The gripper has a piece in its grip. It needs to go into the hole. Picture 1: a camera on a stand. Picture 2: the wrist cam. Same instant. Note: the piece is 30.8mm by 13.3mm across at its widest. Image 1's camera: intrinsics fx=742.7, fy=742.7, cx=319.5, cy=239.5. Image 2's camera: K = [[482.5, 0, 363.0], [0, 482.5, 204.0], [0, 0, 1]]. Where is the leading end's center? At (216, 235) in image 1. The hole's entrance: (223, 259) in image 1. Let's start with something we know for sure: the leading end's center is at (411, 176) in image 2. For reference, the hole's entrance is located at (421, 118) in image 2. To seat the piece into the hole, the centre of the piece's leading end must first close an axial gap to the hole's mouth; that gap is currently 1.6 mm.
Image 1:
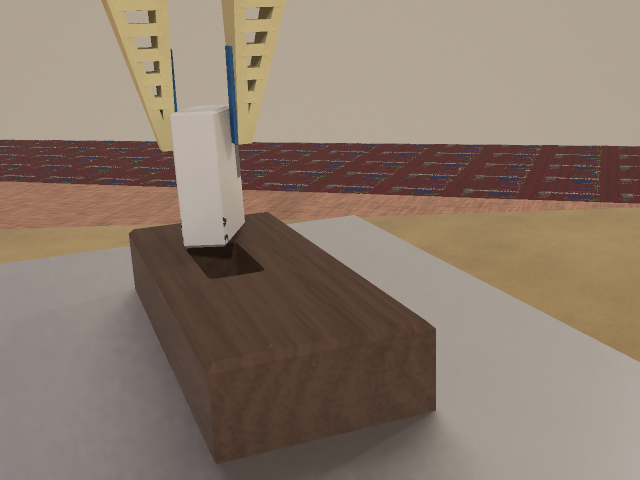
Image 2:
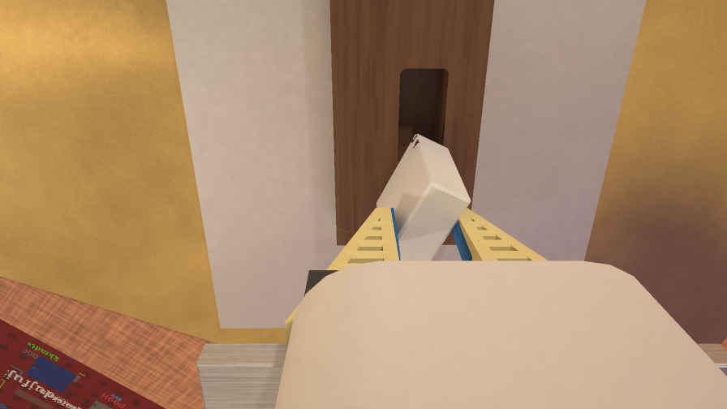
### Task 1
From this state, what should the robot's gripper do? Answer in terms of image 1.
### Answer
Roll the piece 26 deg anticlockwise, as seen from its tail end. Move the piece 2 mm to the right and 21 mm toward the viewer. Then guide it straight in.

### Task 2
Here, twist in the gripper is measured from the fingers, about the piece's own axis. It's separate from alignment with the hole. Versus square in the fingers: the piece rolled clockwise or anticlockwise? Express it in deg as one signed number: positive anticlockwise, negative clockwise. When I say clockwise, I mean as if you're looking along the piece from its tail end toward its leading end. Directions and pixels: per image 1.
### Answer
-26
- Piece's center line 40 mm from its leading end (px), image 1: (203, 109)
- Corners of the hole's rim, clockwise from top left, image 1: (185, 248), (235, 241), (266, 270), (209, 279)
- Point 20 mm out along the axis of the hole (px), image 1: (218, 192)
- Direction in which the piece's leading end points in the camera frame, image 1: [0.06, 0.97, 0.24]
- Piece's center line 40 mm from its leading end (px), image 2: (424, 234)
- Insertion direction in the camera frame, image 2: [0.00, -0.44, 0.90]
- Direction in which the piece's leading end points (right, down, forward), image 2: [-0.01, -0.47, 0.88]
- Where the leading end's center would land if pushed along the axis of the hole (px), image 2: (410, 174)
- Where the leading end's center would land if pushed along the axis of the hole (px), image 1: (216, 240)

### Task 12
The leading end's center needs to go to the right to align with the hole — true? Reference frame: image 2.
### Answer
Yes

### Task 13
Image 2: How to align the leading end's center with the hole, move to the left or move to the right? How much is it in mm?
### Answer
Right, 10 mm
